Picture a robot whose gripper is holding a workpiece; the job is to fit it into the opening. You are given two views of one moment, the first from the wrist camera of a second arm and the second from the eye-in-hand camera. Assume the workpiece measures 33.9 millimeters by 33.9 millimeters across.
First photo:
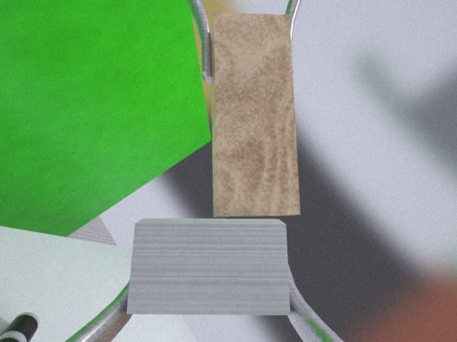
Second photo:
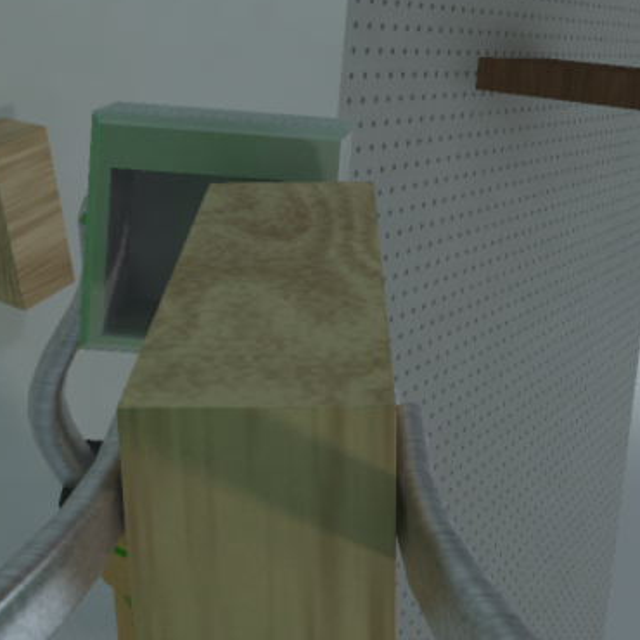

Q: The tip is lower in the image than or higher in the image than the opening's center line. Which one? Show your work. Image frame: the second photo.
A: Tip at (293, 258), opening at (191, 258)
Gap along the axis ≈ 5.2 mm
Pushed straight in, it lands at (293, 253)
Its miss has a component of 5.1 px up in the image
Scale that way ≈ 4.55 px/mm
Offset = 5.1 / 4.55 = 1.1 mm
Answer: Higher

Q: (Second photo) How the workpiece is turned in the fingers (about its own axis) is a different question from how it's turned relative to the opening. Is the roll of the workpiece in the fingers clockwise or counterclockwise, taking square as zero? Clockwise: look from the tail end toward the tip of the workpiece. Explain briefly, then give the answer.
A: Across its tip, its midline runs from (213, 259) to (373, 258)
Square in the fingers, that would run from (213, 255) to (373, 261)
So it's rolled about 3° counterclockwise
Answer: Counterclockwise

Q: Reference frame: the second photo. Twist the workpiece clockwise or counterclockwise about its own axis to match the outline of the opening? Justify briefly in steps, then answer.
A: Across its tip, its midline runs from (213, 259) to (373, 258)
Matched to the opening, that would run from (213, 252) to (373, 265)
So it's rolled about 5° counterclockwise
Answer: Clockwise

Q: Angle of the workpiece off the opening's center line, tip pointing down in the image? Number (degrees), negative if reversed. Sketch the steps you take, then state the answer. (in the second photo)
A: Tip at (293, 258)
50 mm back along its center line: (279, 375)
If it were straight, that would be at (291, 327)
The difference has a component of 49.4 px down in the image
At about 6.03 px/mm, that's 49.4 / 6.03 = 8.2 mm
Its tail end leans asin(8.2 / 50) = 9° that way, so its tip points up in the image
Answer: -9

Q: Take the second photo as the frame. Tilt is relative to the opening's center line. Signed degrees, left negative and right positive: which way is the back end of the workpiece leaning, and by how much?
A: -2°

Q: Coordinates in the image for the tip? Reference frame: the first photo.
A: (252, 216)

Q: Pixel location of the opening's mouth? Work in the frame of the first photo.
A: (203, 226)

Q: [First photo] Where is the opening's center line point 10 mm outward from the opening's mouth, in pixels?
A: (204, 204)

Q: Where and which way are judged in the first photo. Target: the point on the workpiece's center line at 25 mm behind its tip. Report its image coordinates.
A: (250, 161)

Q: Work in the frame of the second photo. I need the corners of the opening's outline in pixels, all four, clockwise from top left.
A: (111, 167), (283, 180), (270, 348), (100, 336)

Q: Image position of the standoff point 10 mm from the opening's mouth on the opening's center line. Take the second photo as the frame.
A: (186, 269)

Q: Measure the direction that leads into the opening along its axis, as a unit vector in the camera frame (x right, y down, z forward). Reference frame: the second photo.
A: [-0.01, -0.08, 1.00]

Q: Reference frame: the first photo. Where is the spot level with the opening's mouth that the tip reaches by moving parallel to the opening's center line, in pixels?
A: (252, 227)
